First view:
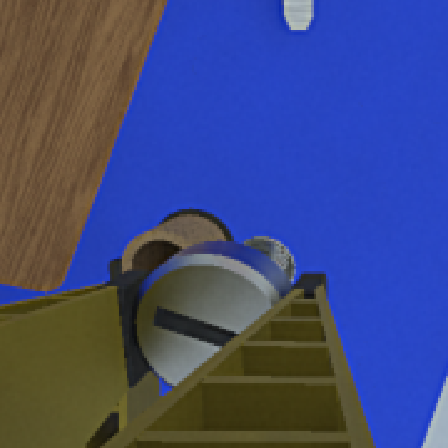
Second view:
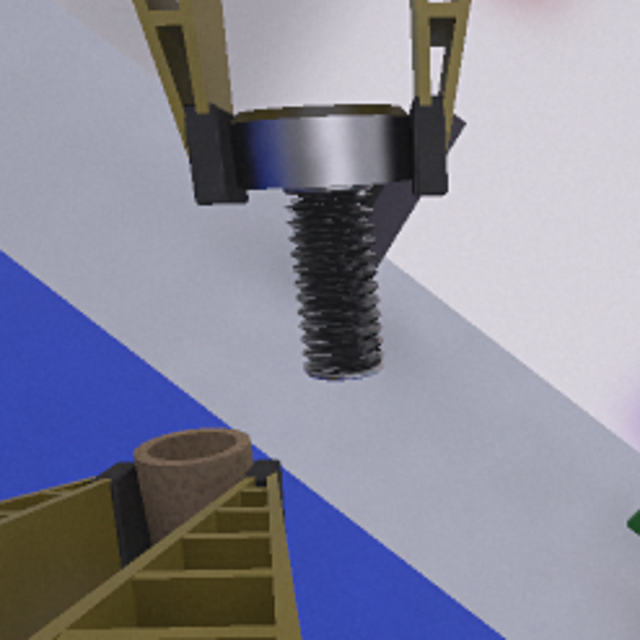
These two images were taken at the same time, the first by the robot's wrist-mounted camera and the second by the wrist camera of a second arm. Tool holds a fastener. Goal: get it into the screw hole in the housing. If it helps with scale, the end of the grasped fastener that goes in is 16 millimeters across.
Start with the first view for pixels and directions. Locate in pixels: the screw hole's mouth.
[162, 270]
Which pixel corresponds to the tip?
[264, 266]
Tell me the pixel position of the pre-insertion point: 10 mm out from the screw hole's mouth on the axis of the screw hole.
[148, 280]
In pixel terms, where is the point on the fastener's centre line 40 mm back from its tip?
[216, 325]
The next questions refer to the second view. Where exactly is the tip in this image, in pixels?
[344, 369]
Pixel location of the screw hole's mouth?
[193, 445]
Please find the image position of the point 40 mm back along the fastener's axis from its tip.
[322, 140]
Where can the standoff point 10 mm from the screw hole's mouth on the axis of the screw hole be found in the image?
[184, 394]
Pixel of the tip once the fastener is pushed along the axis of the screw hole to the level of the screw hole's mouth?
[349, 429]
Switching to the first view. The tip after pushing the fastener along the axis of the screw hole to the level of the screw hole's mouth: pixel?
[275, 255]
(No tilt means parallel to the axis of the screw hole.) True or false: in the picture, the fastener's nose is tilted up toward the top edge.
True
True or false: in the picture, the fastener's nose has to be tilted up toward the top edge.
False
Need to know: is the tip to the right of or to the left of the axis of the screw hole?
right
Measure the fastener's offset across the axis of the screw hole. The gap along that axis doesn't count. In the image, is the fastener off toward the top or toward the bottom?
Top
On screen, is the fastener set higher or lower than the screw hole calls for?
higher
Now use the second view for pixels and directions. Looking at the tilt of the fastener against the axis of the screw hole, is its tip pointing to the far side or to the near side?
far side
